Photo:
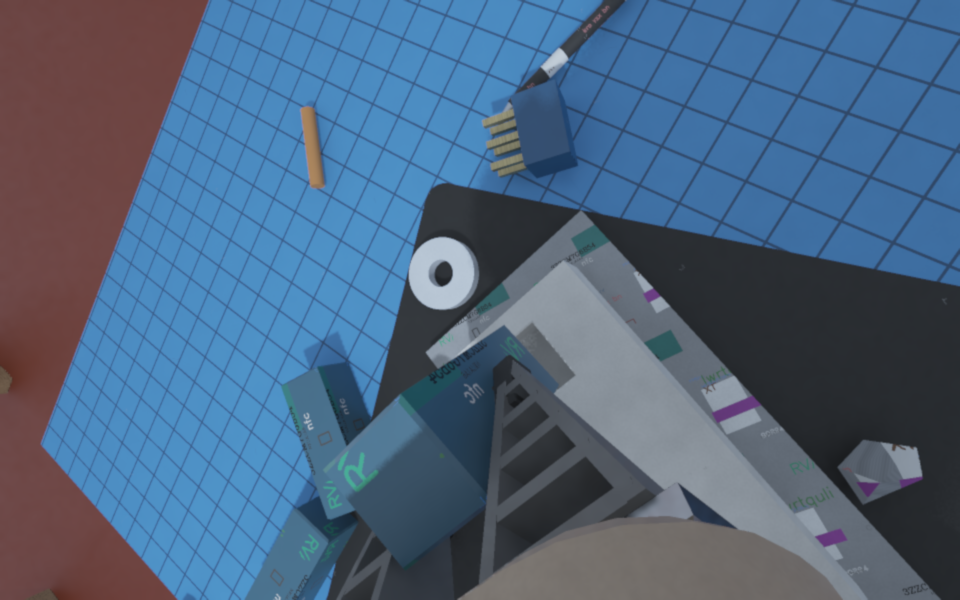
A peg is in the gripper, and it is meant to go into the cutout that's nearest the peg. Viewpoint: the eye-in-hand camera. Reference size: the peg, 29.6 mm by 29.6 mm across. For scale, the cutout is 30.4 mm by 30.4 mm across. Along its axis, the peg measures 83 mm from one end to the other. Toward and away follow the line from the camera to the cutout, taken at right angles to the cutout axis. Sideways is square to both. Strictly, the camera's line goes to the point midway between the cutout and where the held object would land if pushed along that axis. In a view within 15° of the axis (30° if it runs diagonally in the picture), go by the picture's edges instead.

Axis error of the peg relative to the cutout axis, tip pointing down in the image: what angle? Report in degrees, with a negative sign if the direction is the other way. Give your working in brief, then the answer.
Tip at [504, 378]
50 mm back along its center line: [456, 428]
If it were straight, that would be at [450, 400]
The difference has a component of 28.4 px down in the image
At about 3.6 px/mm, that's 28.4 / 3.6 = 7.9 mm
Its rear end leans asin(7.9 / 50) = 9° that way, so its tip points up in the image
Answer: -9

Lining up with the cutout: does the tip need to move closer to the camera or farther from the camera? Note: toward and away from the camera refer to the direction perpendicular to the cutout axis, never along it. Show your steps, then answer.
Tip at [504, 378], cutout at [528, 369]
Gap along the axis ≈ 38.6 mm
Pushed straight in, it lands at [530, 367]
Its miss has a component of 3.2 px closer to the camera
Scale that way ≈ 2.11 px/mm
Offset = 3.2 / 2.11 = 1.5 mm
Answer: farther

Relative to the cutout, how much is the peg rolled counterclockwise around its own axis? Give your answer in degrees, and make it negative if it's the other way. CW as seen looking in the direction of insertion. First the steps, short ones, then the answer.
Across its tip, its midline runs from [480, 351] to [529, 405]
Matched to the cutout, that would run from [481, 350] to [528, 406]
So it's rolled about 1° counterclockwise
Answer: 1
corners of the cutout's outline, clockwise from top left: [484, 363], [531, 322], [575, 375], [524, 416]
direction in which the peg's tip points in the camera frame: [0.33, -0.15, 0.93]
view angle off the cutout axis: 17 degrees
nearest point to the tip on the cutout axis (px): [501, 380]
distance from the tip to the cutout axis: 1.5 mm
